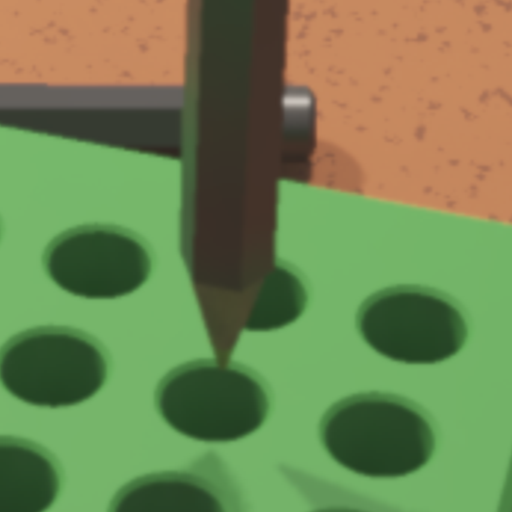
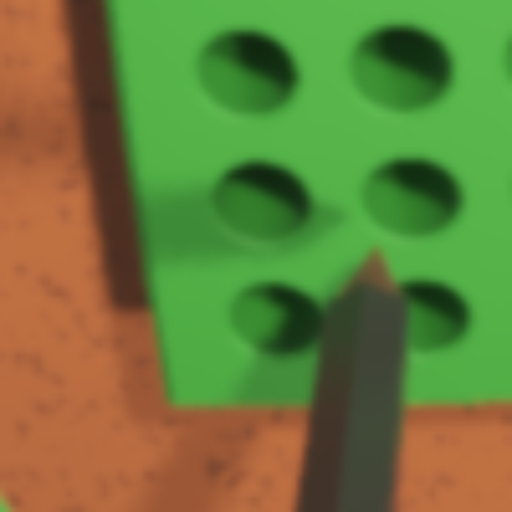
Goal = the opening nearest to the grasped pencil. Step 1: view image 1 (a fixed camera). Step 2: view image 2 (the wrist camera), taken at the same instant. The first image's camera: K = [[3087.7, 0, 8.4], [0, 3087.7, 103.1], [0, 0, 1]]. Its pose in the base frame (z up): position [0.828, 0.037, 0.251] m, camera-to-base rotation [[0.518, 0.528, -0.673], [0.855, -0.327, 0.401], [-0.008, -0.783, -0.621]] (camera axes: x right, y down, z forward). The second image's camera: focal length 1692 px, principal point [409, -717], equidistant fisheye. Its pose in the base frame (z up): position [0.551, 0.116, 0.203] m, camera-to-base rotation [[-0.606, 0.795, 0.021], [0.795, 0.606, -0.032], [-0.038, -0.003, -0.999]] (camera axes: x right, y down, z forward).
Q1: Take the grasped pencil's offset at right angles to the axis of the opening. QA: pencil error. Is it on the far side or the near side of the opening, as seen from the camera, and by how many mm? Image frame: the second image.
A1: Far side, 2.0 mm
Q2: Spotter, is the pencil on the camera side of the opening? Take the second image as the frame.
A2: No
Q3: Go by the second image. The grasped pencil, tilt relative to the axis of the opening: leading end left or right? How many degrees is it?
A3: 0°
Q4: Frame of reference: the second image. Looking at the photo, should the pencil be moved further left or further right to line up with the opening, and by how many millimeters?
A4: Further right, 3.4 mm
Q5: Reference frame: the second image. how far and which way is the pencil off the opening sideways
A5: 3.4 mm left
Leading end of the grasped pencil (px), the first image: [222, 366]
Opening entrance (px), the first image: [214, 399]
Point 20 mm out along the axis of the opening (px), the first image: [221, 255]
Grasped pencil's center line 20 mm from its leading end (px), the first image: [228, 216]
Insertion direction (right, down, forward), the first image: [0.01, 0.78, 0.62]
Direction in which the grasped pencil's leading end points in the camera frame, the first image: [0.01, 0.78, 0.62]
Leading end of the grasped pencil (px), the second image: [376, 249]
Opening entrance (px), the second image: [410, 201]
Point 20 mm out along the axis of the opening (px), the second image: [403, 293]
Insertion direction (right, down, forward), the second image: [0.04, 0.00, 1.00]
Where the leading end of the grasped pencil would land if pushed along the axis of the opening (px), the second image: [380, 212]
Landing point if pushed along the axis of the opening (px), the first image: [219, 425]
